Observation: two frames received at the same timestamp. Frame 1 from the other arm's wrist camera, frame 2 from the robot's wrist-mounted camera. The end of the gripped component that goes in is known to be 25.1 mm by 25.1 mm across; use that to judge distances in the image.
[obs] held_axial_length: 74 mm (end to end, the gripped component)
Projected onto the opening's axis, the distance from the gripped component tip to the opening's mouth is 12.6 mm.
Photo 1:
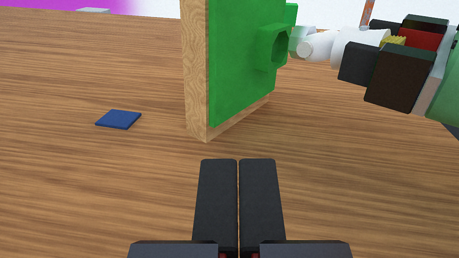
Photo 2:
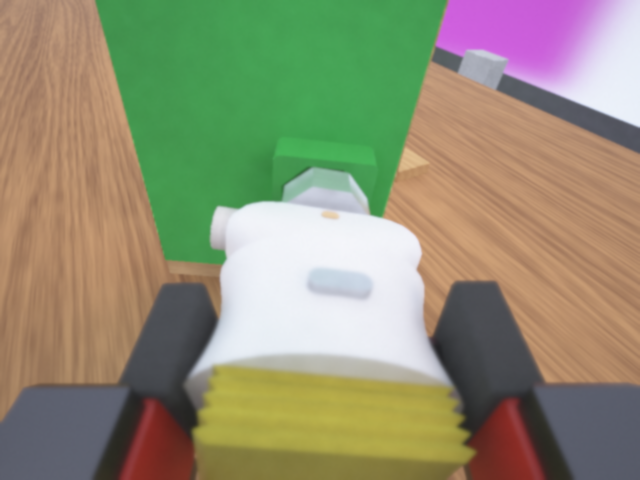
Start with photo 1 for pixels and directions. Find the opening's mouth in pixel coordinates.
(280, 48)
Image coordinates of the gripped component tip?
(295, 41)
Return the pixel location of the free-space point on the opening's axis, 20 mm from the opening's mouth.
(302, 54)
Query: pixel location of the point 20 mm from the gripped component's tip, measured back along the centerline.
(319, 44)
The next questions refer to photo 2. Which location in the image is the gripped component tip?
(323, 204)
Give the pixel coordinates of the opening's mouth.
(320, 203)
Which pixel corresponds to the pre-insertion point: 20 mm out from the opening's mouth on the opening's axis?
(320, 240)
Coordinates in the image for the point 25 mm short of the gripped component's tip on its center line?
(323, 256)
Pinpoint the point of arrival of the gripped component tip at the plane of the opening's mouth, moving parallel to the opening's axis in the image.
(323, 182)
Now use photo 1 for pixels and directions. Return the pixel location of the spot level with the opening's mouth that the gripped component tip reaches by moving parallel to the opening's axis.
(281, 38)
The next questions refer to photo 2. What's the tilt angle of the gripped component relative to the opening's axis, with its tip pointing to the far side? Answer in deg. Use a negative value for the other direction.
+3
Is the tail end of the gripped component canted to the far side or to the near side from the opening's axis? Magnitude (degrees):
3° to the near side
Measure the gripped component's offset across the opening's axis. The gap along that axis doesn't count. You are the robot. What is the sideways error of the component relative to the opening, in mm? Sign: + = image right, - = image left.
+0.8 mm
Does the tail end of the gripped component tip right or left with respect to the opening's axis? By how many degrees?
0°
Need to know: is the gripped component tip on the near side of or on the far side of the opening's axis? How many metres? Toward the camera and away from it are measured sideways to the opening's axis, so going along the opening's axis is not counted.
0.0089 m to the near side
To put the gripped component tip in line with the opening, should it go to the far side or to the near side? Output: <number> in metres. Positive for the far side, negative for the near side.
+0.0089
